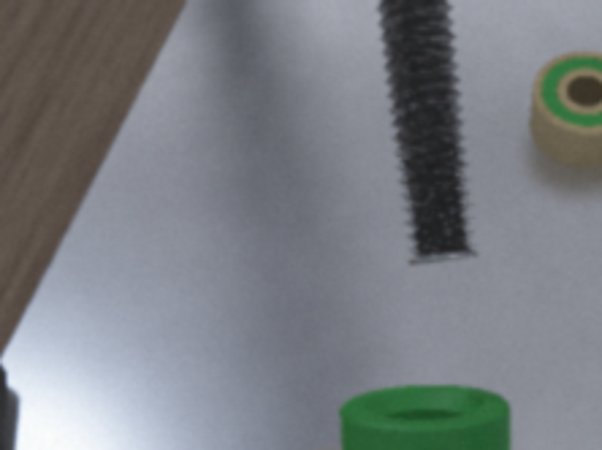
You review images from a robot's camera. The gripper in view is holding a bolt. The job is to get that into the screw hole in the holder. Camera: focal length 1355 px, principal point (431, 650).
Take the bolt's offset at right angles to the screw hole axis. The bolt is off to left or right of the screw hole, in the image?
Right

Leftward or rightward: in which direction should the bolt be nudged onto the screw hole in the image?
Leftward

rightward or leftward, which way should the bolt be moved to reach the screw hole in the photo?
leftward

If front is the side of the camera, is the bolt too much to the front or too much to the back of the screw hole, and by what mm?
Too much to the back, 3.1 mm.

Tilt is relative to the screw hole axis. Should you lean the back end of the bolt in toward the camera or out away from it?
toward

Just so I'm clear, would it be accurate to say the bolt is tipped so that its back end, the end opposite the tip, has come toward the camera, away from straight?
No

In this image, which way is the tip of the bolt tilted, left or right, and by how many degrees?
Right, 6 degrees

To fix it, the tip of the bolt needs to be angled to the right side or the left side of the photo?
It needs to be angled to the left side.

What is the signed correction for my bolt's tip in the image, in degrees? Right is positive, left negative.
-6°
